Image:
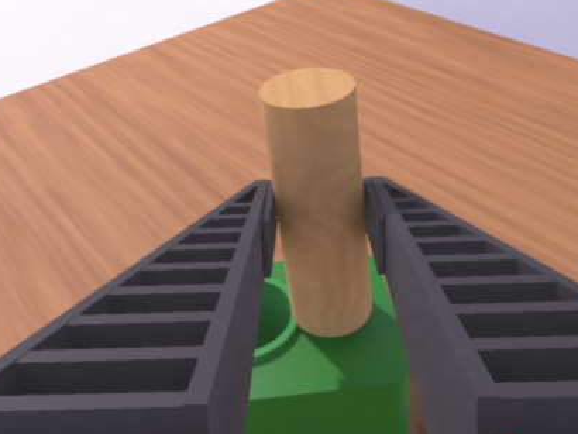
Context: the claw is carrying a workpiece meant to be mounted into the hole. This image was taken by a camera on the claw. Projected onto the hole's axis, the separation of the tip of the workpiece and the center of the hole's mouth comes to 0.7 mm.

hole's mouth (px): (243, 313)
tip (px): (331, 305)
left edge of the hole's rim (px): (194, 319)
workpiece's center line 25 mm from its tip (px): (324, 243)
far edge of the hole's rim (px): (243, 279)
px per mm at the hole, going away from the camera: 2.3
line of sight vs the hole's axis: 46.0°
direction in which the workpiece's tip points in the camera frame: [0.11, 0.90, 0.43]
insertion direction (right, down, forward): [0.07, 0.90, 0.42]
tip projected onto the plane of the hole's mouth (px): (331, 307)
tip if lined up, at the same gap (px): (243, 311)
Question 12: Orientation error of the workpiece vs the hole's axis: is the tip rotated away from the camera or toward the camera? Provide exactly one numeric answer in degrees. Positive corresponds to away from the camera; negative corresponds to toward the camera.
0.0
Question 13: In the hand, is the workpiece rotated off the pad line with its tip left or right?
right
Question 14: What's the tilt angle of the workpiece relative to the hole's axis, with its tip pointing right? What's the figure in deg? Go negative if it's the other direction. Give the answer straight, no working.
2.5
